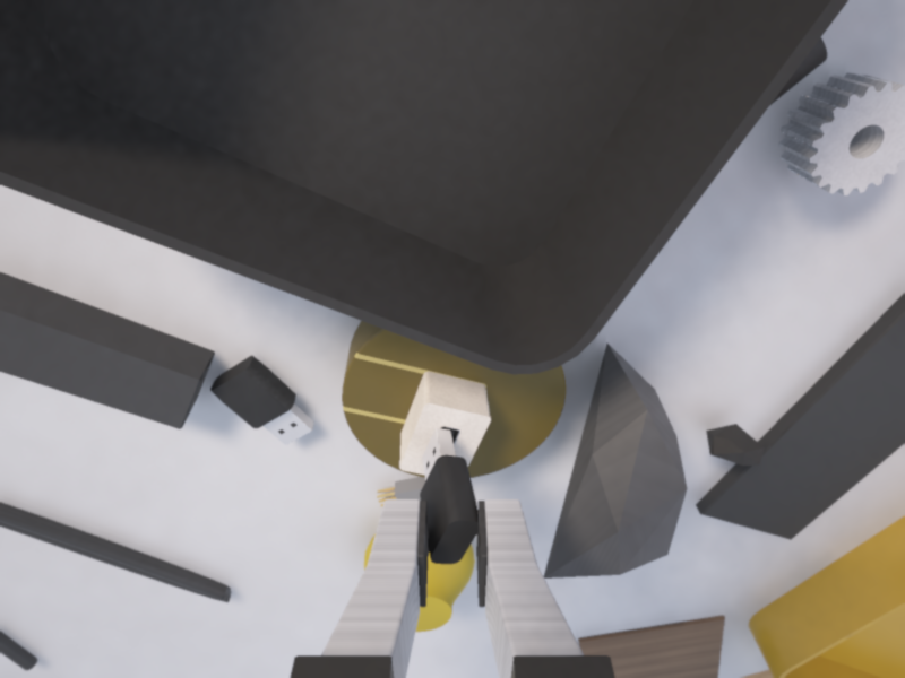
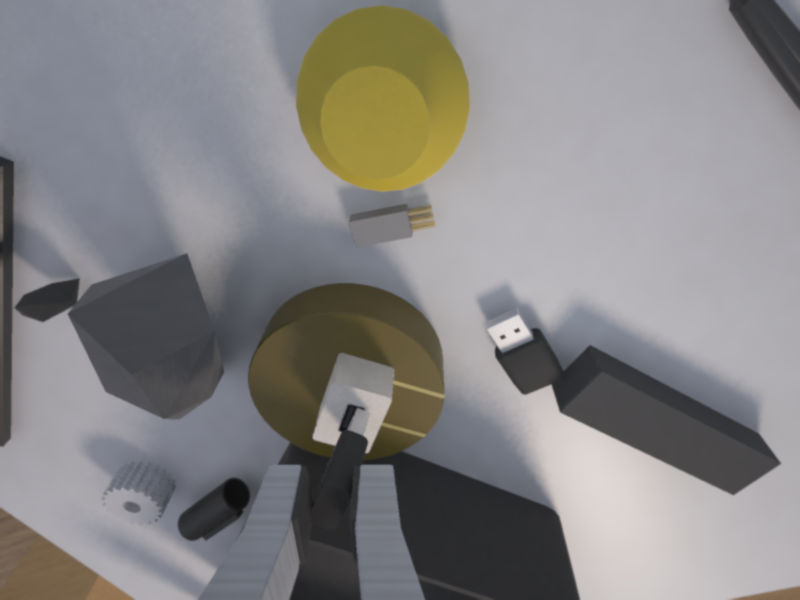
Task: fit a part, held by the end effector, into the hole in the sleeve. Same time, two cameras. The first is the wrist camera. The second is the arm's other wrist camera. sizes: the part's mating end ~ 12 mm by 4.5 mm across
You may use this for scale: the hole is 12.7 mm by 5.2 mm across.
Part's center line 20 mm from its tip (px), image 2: [341, 472]
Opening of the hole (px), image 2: [350, 419]
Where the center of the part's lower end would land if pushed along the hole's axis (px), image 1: [435, 442]
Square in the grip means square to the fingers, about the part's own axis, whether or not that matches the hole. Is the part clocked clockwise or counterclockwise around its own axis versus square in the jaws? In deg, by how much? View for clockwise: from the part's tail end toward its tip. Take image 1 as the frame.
20 deg clockwise
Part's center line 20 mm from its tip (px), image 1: [447, 502]
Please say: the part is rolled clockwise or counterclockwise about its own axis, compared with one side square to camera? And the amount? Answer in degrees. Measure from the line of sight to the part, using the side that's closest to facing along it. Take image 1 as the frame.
27 deg clockwise
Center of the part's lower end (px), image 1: [435, 443]
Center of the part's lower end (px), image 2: [358, 422]
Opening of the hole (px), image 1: [444, 444]
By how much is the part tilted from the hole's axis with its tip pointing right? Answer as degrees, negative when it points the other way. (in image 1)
-7
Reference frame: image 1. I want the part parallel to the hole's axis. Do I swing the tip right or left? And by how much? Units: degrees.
7 deg right
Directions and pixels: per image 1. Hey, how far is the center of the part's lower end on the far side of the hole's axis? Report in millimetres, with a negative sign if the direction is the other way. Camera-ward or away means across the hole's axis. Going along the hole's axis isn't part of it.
-0.8
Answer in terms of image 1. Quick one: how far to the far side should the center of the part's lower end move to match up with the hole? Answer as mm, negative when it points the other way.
0.8
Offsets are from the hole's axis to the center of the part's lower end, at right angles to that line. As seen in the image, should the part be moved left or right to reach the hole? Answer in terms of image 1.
Right
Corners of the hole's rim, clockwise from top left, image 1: [442, 426], [460, 430], [445, 461], [428, 458]
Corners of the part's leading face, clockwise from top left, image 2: [357, 407], [370, 412], [359, 437], [346, 432]
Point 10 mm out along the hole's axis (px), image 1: [445, 471]
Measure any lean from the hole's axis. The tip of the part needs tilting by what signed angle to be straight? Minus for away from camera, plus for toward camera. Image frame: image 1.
-3°
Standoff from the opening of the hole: 0.4 mm
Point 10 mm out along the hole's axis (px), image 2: [346, 444]
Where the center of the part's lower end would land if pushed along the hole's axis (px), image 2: [358, 421]
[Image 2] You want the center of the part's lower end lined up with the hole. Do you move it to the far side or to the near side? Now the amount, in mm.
0.4 mm to the near side
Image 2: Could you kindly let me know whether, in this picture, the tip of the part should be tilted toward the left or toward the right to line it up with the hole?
The tip should be tilted toward the left.
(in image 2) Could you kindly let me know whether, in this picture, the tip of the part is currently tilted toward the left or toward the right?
The tip is tilted toward the right.
